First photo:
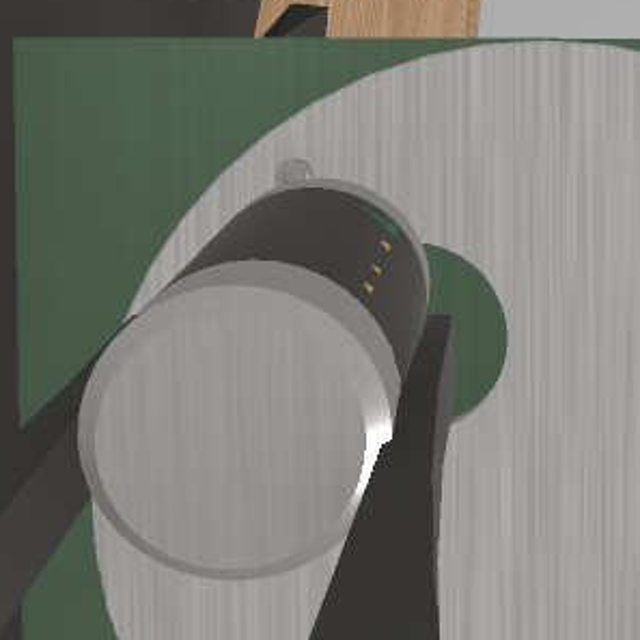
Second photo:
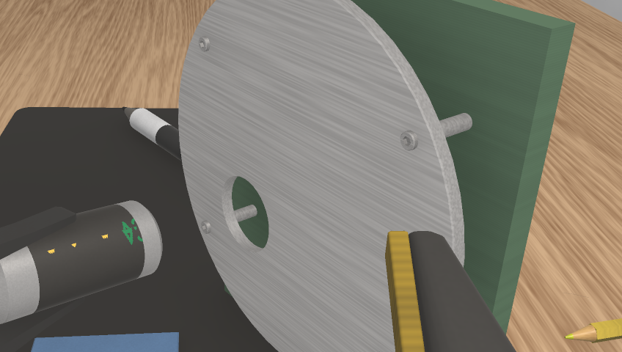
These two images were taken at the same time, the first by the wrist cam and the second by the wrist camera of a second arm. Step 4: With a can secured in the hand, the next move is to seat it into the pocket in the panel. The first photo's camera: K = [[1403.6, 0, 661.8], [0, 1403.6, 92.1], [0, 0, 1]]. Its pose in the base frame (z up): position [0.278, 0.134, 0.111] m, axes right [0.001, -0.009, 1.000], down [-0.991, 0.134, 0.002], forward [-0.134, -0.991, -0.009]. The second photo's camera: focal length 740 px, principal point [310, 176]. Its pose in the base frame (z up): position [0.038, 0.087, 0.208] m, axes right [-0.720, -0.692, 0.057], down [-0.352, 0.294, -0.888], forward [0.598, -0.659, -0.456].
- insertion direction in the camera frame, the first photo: [0.01, -0.04, 1.00]
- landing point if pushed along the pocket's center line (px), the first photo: [378, 242]
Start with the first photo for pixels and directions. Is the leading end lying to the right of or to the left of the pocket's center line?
left
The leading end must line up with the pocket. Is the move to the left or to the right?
right
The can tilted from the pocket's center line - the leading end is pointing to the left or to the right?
left
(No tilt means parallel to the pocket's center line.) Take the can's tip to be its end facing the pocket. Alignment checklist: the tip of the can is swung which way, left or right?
left
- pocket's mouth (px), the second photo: [244, 214]
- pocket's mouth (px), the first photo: [411, 338]
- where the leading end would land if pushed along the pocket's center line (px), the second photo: [221, 209]
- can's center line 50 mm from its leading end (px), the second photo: [5, 276]
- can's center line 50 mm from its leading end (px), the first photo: [247, 414]
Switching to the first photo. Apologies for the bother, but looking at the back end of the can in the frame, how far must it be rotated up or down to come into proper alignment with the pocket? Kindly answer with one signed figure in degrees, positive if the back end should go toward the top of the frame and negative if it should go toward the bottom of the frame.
+5°
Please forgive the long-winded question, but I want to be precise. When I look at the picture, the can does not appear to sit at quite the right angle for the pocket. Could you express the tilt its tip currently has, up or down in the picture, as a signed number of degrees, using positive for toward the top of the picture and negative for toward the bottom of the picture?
+5°
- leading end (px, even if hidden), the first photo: [323, 280]
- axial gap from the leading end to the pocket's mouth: 33.6 mm
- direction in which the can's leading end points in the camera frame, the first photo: [-0.10, -0.12, 0.99]
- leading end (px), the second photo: [143, 236]
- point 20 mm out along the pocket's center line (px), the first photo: [383, 369]
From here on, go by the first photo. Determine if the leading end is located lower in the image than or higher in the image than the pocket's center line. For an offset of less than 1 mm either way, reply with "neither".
higher
